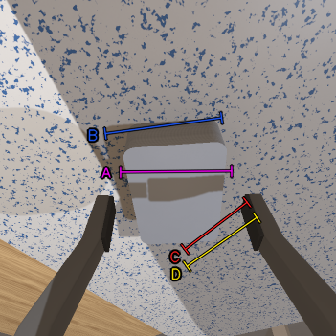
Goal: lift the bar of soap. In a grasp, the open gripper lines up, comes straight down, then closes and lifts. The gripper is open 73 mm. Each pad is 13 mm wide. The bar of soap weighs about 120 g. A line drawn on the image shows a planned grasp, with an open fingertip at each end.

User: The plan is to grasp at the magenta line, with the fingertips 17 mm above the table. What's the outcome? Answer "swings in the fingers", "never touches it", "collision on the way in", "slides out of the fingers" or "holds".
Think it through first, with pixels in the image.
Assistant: Open fingertips: (120, 172) and (231, 171)
Way in: clear.
The fingers overlap it by 10 mm from their tips.
Width at the pads: 59 mm
Once gripped, the pads press on it head-on.
Weight: about 120 g
Center of mass: (176, 188), 18 mm horizontally from the middle of where it's gripped
The pads can hold that.
Answer: holds
